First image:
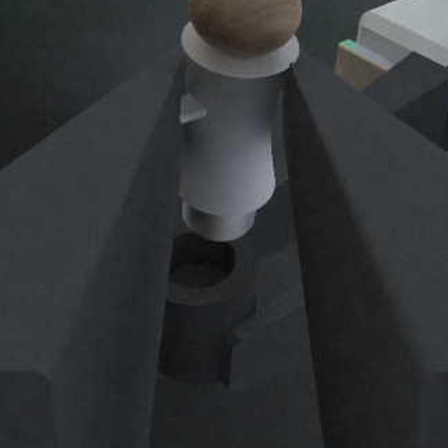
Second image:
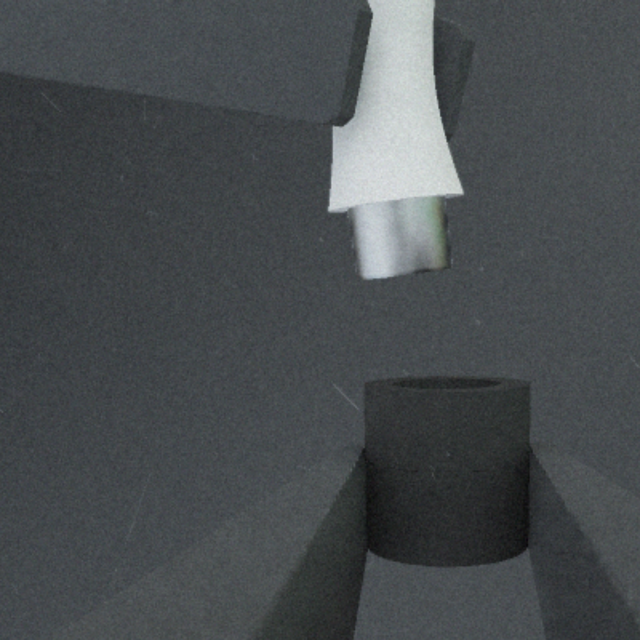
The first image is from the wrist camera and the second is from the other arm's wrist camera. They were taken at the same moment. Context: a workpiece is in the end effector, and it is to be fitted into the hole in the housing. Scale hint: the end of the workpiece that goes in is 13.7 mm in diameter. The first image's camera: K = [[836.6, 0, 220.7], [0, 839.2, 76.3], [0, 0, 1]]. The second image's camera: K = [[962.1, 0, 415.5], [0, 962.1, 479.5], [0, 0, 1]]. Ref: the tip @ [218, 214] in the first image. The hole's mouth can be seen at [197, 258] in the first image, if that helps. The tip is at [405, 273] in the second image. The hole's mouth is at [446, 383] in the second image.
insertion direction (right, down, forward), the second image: [0.01, 0.98, 0.20]

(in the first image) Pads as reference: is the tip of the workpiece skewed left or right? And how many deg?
left, 6.0 degrees
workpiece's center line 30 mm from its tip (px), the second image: [376, 45]

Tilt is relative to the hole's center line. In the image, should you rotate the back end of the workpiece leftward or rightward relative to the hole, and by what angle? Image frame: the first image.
Leftward, 5.9°

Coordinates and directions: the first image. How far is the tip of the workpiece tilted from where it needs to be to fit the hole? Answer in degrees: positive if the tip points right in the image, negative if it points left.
-5.9°
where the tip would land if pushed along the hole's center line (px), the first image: [219, 273]
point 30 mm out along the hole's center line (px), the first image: [192, 140]

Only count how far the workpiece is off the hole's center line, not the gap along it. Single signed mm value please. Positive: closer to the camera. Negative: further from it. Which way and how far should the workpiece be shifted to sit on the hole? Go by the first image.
-4.1

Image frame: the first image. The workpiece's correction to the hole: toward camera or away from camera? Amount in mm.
Away from camera, 4.1 mm.

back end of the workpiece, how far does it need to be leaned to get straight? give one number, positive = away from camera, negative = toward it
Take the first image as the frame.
+3.6°

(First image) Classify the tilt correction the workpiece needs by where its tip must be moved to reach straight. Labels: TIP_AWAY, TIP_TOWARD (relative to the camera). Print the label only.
TIP_TOWARD
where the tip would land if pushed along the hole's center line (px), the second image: [406, 384]
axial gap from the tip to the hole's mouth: 15.5 mm
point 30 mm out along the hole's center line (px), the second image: [446, 166]

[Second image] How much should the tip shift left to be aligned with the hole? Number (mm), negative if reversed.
-5.9

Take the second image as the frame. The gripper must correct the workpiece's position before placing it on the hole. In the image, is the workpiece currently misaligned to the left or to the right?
To the left
